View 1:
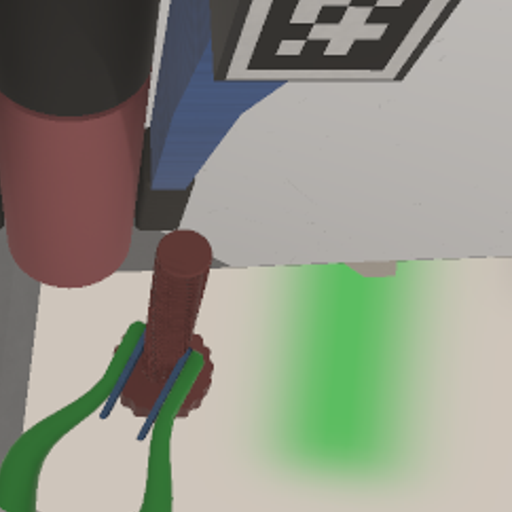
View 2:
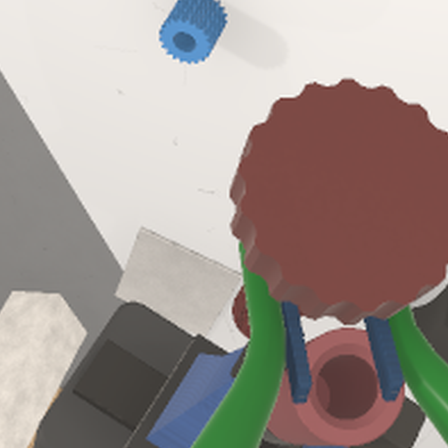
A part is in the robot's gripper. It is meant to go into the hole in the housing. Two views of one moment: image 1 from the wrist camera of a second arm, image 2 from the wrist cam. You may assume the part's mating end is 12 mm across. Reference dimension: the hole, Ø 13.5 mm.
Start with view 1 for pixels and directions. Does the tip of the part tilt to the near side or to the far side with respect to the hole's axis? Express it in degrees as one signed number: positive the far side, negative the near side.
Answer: -3
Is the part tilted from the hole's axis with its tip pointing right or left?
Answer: Left
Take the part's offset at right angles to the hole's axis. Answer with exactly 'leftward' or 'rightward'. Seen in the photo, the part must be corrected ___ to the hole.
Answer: leftward
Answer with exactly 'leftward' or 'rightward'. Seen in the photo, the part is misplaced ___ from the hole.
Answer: rightward
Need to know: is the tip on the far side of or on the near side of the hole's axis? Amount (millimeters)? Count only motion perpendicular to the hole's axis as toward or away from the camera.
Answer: 4.6 mm to the far side
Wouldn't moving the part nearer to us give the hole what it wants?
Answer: Yes
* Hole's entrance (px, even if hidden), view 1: [69, 236]
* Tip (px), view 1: [184, 252]
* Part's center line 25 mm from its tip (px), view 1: [173, 307]
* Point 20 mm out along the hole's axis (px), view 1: [69, 291]
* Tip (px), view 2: [261, 312]
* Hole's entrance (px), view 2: [350, 386]
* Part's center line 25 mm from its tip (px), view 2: [287, 280]
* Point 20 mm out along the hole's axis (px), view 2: [380, 379]
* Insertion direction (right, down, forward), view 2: [0.00, 0.21, 0.98]
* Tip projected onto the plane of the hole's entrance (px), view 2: [255, 318]
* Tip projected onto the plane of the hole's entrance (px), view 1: [189, 230]
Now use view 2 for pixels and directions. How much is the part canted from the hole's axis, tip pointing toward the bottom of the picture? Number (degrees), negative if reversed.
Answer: +4
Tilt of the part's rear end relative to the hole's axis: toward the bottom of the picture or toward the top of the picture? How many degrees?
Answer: 4° up
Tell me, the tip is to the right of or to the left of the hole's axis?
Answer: Left
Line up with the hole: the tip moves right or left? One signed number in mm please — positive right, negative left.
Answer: +19.1
